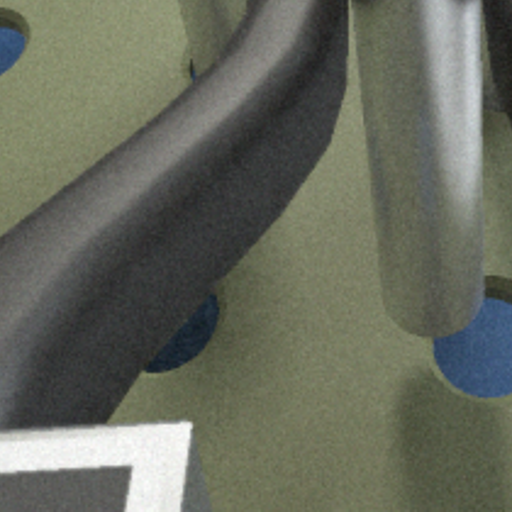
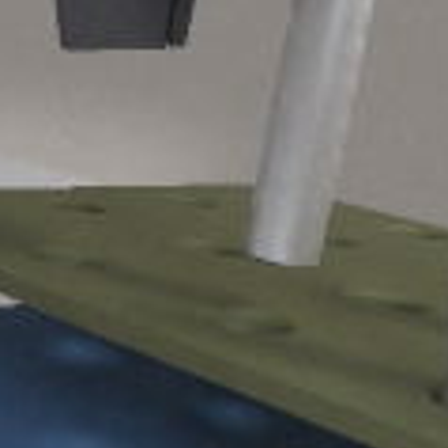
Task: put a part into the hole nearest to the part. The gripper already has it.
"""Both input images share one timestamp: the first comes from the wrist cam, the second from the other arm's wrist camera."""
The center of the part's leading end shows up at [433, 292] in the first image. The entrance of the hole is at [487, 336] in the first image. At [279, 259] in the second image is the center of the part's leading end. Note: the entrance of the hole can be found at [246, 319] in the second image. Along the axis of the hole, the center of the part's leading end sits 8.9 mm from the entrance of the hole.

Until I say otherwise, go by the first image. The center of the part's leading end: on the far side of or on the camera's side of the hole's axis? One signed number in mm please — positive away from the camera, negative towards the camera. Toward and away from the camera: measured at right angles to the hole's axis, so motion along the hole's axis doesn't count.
0.5
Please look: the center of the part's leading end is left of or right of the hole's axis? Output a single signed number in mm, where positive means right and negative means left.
-6.0
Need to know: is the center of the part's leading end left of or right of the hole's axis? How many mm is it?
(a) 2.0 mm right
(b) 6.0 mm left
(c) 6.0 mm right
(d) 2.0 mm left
b
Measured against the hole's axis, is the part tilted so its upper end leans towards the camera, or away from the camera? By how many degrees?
Away, 2 degrees
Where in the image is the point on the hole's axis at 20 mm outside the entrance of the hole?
[486, 239]
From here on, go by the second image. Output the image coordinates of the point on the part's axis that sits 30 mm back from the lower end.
[319, 63]
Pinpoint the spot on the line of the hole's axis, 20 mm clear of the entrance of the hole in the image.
[267, 188]
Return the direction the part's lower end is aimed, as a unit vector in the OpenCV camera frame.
[-0.15, 0.97, 0.19]
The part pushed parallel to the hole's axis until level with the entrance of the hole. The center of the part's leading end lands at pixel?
[270, 316]
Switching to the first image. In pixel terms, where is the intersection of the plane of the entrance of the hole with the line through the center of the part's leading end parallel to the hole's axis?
[435, 333]
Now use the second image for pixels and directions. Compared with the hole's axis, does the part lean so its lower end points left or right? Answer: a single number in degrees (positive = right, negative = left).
-2
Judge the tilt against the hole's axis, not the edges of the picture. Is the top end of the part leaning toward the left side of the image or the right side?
Right side
